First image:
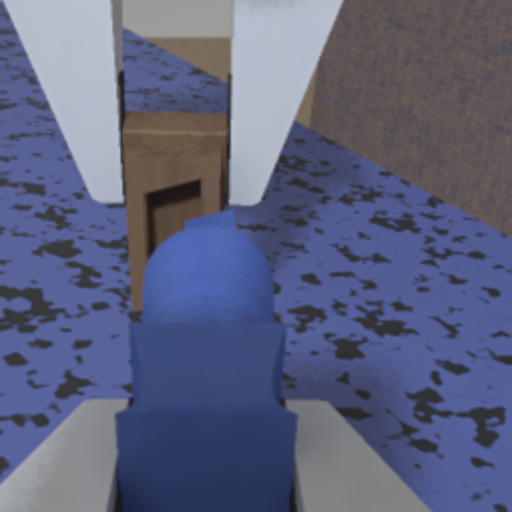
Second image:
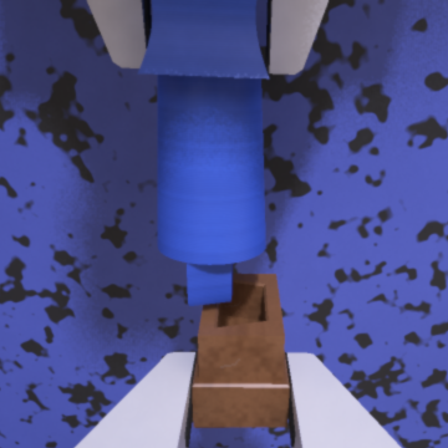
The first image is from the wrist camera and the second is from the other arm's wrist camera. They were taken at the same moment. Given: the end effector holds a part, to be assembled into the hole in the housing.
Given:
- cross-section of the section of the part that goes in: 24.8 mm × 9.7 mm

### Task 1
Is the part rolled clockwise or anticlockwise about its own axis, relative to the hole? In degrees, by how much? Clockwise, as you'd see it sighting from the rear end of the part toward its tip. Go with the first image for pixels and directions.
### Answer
0 degrees
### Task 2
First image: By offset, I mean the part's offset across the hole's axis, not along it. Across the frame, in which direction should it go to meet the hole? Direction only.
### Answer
left
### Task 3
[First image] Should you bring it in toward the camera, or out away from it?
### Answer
In toward the camera
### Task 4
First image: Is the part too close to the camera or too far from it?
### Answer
Too far
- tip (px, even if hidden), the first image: [209, 260]
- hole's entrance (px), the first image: [174, 240]
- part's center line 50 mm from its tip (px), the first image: [207, 417]
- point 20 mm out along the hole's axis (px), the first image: [169, 291]
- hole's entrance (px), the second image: [242, 300]
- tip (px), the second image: [213, 285]
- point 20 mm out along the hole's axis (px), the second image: [243, 221]
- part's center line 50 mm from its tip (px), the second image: [209, 62]
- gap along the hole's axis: 3 mm
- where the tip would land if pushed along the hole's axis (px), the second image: [213, 294]
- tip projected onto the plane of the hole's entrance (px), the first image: [209, 254]
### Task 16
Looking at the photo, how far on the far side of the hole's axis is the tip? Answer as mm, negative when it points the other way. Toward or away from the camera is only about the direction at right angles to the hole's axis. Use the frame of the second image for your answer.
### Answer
3
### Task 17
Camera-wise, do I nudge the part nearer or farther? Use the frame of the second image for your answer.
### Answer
nearer
